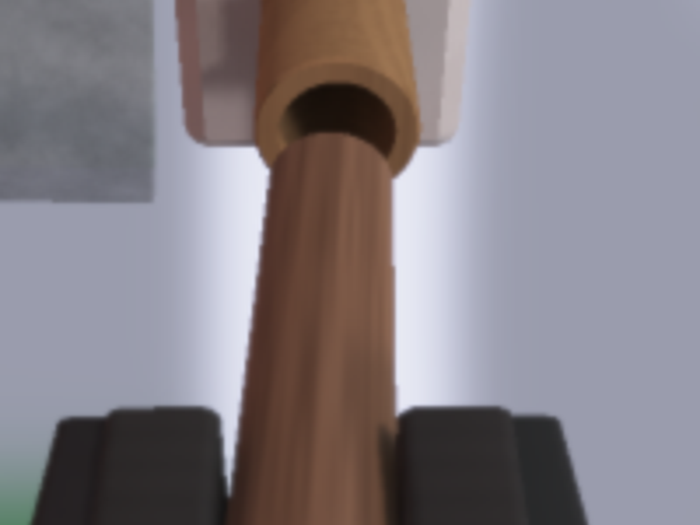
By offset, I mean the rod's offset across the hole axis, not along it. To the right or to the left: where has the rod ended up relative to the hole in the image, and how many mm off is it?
To the left, 1 mm
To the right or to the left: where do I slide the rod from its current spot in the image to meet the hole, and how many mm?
To the right, 1 mm
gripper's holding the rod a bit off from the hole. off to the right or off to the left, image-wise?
to the left
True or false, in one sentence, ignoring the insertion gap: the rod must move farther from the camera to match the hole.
True, it must move farther from the camera.
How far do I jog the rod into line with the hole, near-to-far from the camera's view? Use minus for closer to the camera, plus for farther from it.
+1 mm
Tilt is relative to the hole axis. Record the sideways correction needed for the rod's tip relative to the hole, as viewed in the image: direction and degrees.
Left, 3°
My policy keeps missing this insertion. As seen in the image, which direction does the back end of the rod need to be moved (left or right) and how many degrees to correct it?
Right, 3 degrees
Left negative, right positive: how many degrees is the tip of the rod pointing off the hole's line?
3°
